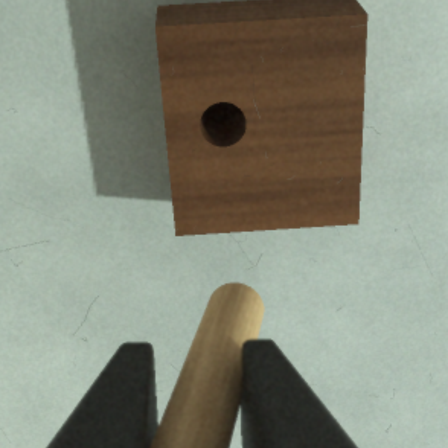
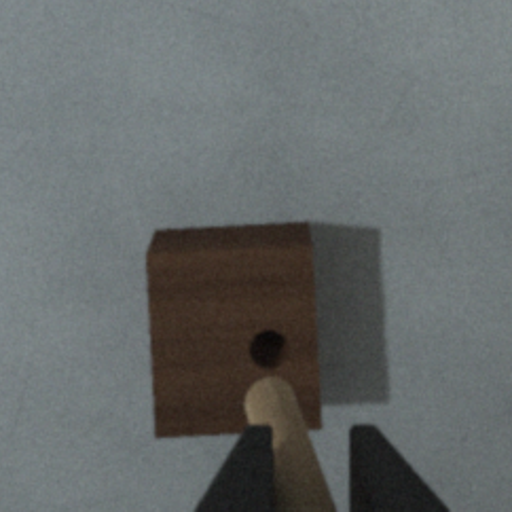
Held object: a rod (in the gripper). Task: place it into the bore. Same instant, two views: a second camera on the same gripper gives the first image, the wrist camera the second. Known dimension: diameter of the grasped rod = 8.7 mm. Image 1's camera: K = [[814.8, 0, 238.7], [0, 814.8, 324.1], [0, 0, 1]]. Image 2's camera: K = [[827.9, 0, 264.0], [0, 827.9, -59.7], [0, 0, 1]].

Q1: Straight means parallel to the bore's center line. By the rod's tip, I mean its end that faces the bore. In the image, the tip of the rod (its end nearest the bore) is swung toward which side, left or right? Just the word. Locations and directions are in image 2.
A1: left
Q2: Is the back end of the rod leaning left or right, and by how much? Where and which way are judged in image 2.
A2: Right, 11.3°
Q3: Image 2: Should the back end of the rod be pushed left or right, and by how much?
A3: Left, 11.3°
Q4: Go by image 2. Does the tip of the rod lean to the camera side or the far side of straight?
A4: It leans to the camera side, by 6.0°.
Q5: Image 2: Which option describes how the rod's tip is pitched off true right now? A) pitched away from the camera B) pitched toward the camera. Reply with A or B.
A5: B
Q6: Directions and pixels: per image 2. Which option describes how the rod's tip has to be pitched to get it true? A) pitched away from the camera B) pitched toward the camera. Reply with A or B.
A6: A
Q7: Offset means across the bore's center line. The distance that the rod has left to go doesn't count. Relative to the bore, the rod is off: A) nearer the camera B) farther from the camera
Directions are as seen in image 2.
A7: A
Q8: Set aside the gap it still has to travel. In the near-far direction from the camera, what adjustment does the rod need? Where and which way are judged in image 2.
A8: Move it farther from the camera.
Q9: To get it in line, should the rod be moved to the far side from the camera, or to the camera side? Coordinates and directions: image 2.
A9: To the far side from the camera, 13 mm.
